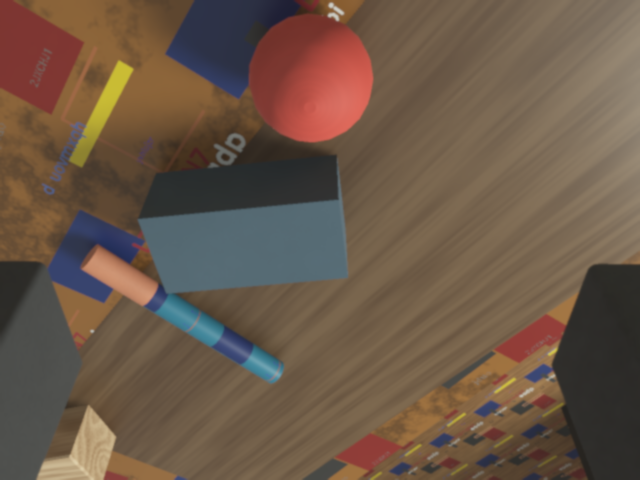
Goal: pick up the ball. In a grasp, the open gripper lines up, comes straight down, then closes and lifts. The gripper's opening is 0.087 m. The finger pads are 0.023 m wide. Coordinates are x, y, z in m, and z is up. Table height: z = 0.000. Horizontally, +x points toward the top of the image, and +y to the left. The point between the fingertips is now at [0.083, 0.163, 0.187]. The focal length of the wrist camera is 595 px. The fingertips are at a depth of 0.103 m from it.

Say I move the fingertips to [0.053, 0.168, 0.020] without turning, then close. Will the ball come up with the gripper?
Yes

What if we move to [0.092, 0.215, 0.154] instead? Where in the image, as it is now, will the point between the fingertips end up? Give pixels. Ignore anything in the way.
[68, 174]

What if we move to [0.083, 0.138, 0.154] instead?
[434, 208]

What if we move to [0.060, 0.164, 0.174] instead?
[310, 351]

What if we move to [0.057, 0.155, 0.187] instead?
[355, 409]

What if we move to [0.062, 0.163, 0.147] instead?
[318, 260]

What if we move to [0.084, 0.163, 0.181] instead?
[317, 295]

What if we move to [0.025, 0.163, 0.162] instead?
[318, 403]
